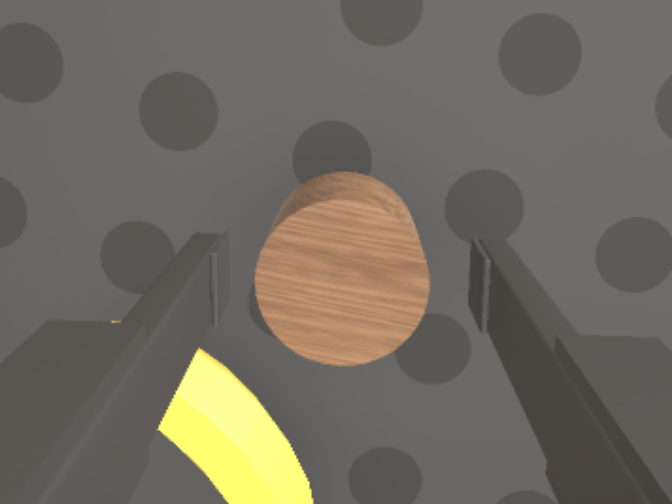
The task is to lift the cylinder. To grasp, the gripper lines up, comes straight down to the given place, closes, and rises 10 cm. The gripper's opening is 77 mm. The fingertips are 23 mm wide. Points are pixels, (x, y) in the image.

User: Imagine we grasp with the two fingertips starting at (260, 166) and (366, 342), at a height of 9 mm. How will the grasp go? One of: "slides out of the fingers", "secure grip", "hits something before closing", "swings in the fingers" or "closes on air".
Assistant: secure grip
